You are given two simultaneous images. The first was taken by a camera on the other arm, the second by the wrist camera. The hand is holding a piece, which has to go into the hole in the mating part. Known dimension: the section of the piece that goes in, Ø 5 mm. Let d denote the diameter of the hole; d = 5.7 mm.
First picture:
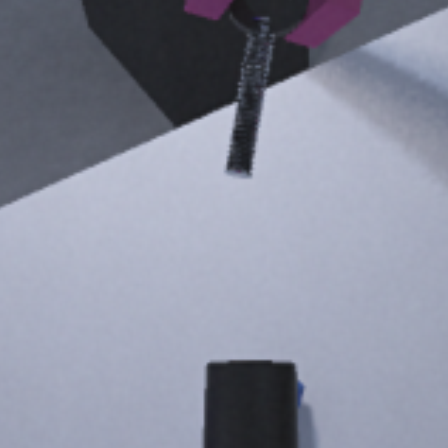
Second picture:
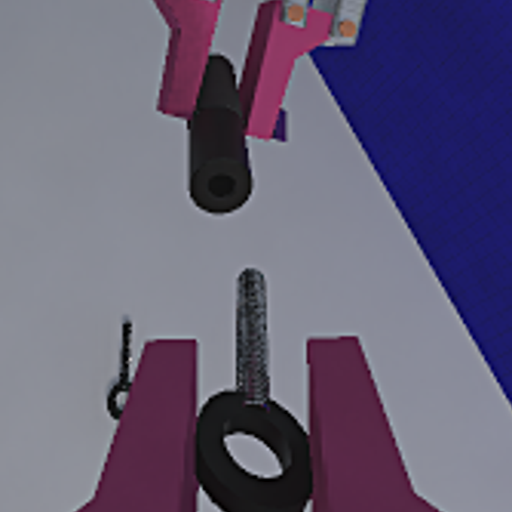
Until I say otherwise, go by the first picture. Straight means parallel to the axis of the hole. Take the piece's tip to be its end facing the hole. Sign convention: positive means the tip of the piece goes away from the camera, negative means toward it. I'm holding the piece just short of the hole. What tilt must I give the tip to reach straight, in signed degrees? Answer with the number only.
-8
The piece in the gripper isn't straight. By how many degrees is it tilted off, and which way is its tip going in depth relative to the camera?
8°, tip away from the camera
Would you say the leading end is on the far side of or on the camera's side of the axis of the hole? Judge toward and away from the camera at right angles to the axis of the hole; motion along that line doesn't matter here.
camera's side
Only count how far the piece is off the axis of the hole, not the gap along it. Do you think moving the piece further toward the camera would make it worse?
Yes
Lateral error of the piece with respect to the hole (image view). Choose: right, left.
Left
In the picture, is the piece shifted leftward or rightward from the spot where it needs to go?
It's shifted leftward.
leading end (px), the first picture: [238, 175]
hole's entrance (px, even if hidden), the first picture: [251, 363]
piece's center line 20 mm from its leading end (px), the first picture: [255, 68]
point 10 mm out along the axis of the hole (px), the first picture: [251, 296]
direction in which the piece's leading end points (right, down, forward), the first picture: [-0.15, 0.93, -0.33]
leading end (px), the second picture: [251, 280]
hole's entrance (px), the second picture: [221, 187]
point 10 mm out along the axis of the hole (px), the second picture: [224, 219]
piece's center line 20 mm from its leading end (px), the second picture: [252, 366]
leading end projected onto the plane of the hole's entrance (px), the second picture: [237, 174]
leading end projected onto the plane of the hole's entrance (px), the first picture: [235, 361]
